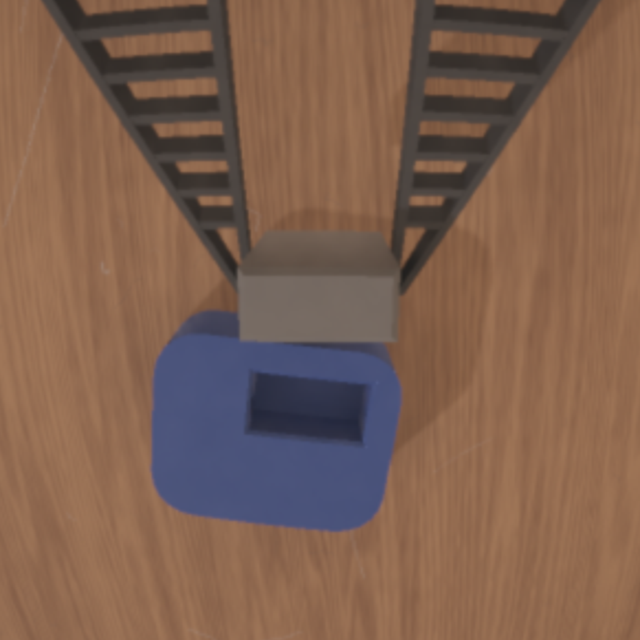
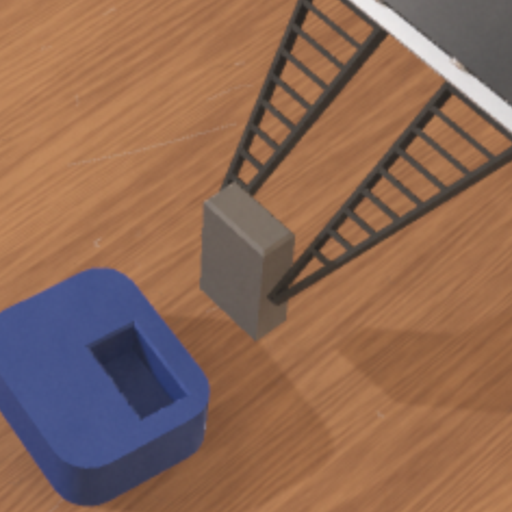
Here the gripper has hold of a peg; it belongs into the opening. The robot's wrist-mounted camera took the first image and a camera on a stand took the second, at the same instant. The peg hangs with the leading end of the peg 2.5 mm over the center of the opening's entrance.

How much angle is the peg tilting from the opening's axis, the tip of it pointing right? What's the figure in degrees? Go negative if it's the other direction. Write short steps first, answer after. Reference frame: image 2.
Tip at (242, 306)
30 mm back along its center line: (246, 249)
If it were straight, that would be at (250, 250)
The difference has a component of 3.3 px left
At about 3.3 px/mm, that's 3.3 / 3.3 = 1.0 mm
Its tail end leans asin(1.0 / 30) = 2° that way, so its tip points right
=> 2
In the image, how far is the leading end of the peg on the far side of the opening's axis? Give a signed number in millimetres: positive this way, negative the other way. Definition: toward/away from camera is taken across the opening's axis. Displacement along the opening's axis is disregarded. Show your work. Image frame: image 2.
Image 2: tip at (242, 306), opening at (138, 369)
Image 1: tip at (323, 257), opening at (309, 409)
Let g be the gap along the axis, d the offset away from image 2's camera, and s the offset to the right in image 2
s ≈ 30.6 mm
In image 2 it looks 21.8 mm out along the axis: 0.54 g + 0.84 d - 0.04 s = 21.8
In image 1 it looks -35.7 mm out along the axis: 0.4 g - 0.64 d - 0.66 s = -35.7
Solving: g = 2.5 mm, d = 25.8 mm
=> 25.8
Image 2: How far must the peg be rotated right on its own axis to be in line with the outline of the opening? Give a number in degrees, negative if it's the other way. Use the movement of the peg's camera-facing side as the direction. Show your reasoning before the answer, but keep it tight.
Across its tip, its midline runs from (217, 282) to (268, 330)
Matched to the opening, that would run from (220, 280) to (264, 333)
So it's rolled about 7° right
=> -7
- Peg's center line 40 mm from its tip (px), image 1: (319, 298)
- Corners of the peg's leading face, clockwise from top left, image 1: (271, 235), (374, 235), (374, 278), (272, 278)
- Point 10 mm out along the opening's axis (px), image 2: (139, 352)
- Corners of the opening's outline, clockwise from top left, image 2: (89, 346), (133, 323), (187, 393), (142, 417)
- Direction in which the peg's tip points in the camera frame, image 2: [-0.01, 0.58, 0.82]
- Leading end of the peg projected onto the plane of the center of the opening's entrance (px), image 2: (241, 311)
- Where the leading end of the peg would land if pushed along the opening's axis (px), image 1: (323, 255)
